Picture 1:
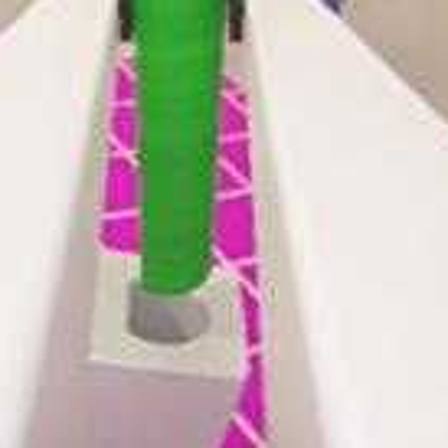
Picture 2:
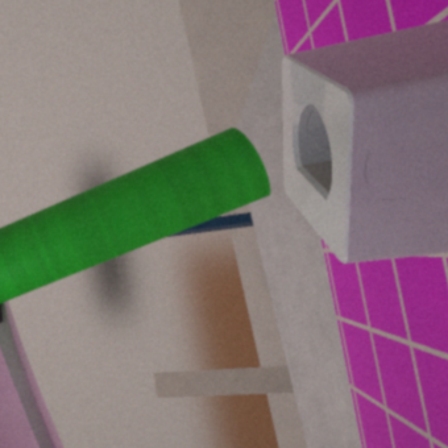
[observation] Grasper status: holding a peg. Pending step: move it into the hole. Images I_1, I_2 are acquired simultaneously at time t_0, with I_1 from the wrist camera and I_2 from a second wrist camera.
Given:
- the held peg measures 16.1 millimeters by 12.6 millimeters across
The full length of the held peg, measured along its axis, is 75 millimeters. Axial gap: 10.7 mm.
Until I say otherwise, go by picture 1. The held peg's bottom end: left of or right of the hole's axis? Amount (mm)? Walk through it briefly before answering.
Tip at [168, 262], hole at [161, 308]
Gap along the axis ≈ 10.7 mm
Pushed straight in, it lands at [157, 304]
Its miss has a component of 4.8 px left
Scale that way ≈ 5.31 px/mm
Offset = 4.8 / 5.31 = 0.9 mm
Answer: 0.9 mm left

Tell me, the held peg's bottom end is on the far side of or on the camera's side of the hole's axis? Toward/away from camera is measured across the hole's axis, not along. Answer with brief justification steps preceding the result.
Picture 1: tip at [168, 262], hole at [161, 308]
Picture 2: tip at [247, 164], hole at [310, 152]
Let g be the gap along the axis, d the offset away from picture 1's camera, and s the offset to the right in picture 1
s ≈ -0.9 mm
In picture 1 it looks 8.7 mm out along the axis: 0.75 g + 0.66 d = 8.7
In picture 2 it looks 10.6 mm out along the axis: 0.96 g + 0.24 d - 0.16 s = 10.6
Solving: g = 10.6 mm, d = 1.1 mm
Answer: Far side

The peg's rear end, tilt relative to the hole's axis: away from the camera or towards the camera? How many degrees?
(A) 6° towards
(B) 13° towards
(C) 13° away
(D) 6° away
B
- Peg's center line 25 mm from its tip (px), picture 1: [168, 166]
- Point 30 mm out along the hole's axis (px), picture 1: [194, 182]
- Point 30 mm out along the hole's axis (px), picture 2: [146, 179]
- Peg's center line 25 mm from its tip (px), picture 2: [128, 213]
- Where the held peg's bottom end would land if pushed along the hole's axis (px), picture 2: [308, 154]

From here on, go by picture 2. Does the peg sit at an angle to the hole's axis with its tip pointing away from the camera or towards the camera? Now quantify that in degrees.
6° away

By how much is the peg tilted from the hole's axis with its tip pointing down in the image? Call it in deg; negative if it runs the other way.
-15
